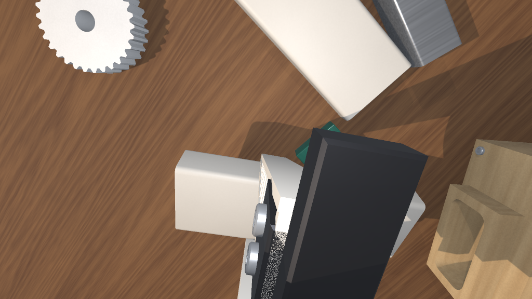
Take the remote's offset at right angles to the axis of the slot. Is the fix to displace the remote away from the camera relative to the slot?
Yes

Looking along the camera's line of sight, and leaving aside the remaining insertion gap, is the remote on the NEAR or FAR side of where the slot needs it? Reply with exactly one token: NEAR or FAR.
NEAR

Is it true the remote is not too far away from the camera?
Yes

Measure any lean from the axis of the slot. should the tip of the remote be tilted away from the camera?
no

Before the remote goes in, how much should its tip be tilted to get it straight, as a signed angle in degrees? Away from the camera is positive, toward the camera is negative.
-7°

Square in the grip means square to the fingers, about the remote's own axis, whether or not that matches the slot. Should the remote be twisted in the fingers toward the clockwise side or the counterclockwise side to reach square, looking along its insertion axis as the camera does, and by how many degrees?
the counterclockwise side, 15 degrees

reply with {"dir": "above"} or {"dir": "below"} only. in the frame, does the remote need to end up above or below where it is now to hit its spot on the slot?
{"dir": "below"}

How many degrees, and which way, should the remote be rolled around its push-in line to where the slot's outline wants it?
15° counterclockwise.

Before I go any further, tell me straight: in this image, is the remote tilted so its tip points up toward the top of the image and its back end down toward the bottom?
No

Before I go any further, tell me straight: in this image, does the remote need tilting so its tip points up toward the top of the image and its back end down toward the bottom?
Yes
